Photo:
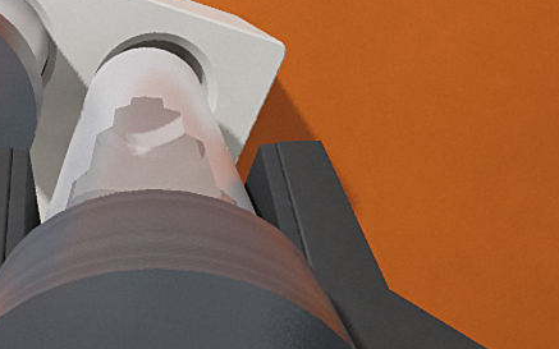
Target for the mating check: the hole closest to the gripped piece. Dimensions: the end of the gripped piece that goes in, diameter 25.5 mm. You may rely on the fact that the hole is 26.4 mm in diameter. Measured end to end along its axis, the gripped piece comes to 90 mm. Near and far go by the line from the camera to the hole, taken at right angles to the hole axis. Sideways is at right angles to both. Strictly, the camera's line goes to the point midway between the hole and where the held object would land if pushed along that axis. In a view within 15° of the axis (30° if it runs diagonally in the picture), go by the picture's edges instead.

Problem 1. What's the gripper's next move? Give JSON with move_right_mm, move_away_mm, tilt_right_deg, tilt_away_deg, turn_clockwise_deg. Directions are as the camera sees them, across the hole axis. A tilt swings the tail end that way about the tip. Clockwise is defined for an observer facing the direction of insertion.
{"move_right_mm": 2.6, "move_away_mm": 2.5, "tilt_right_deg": 4, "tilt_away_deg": 2, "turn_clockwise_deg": 0}
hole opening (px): [153, 98]
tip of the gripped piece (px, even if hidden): [144, 106]
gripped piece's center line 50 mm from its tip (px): [147, 206]
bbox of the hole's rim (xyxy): [98, 41, 209, 149]
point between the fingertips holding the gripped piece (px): [139, 187]
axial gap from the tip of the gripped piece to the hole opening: 12.2 mm
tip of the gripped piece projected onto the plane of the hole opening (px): [140, 92]
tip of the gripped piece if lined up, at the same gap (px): [159, 113]
